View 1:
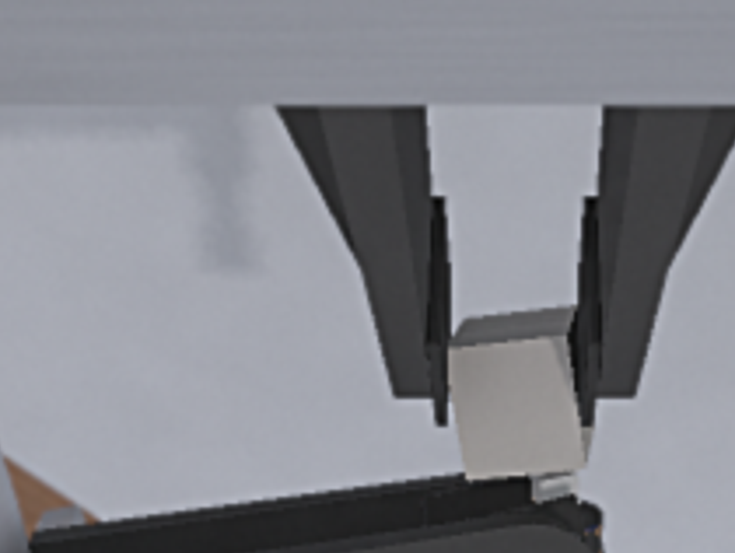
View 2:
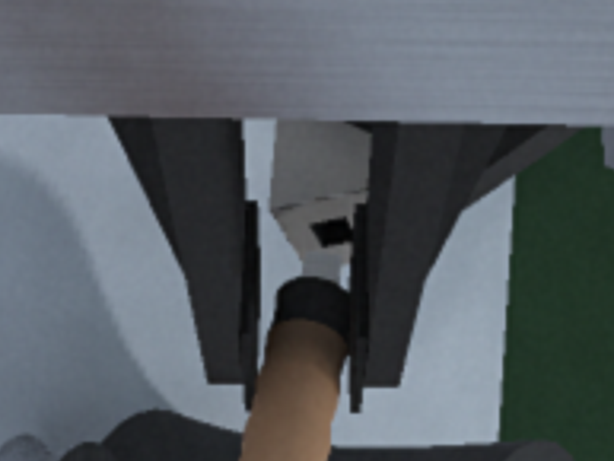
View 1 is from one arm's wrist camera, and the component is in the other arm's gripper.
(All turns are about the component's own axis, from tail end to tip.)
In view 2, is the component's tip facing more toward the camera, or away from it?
Away

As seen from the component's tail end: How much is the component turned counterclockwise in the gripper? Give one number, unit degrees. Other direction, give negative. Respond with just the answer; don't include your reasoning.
0
